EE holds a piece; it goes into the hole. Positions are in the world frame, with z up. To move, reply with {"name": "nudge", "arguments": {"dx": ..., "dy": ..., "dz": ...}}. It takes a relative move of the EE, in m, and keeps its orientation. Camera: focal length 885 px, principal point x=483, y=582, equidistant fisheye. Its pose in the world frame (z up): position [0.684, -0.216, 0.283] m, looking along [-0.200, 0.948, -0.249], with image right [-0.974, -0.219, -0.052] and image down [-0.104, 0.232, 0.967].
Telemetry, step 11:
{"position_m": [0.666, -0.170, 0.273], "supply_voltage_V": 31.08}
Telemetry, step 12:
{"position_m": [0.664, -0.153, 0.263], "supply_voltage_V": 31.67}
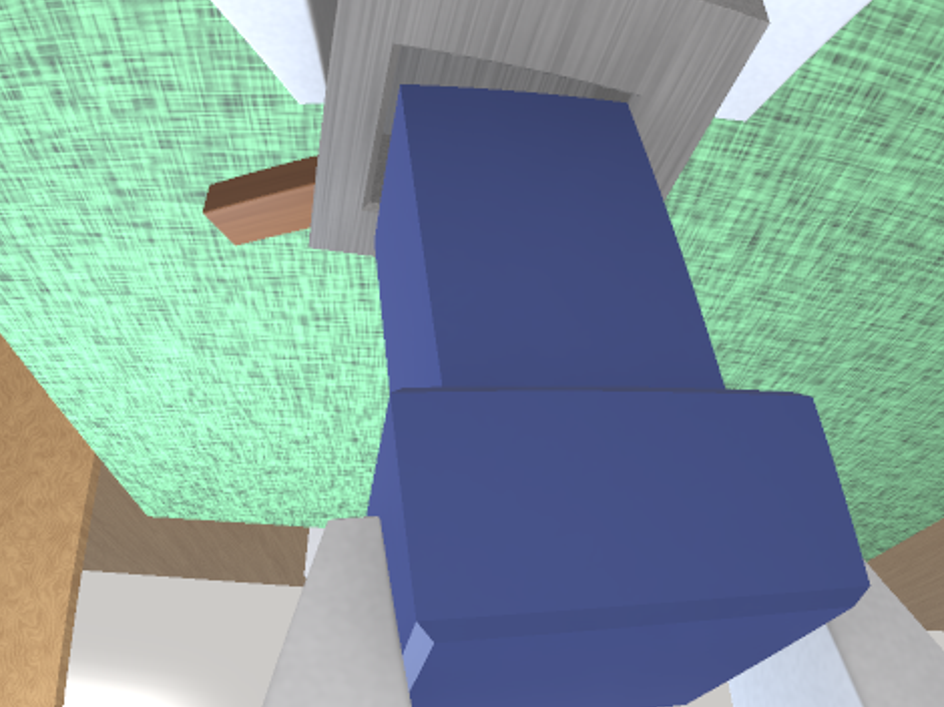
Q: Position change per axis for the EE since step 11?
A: [-0.002, 0.017, -0.010]
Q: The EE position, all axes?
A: [0.664, -0.153, 0.263]
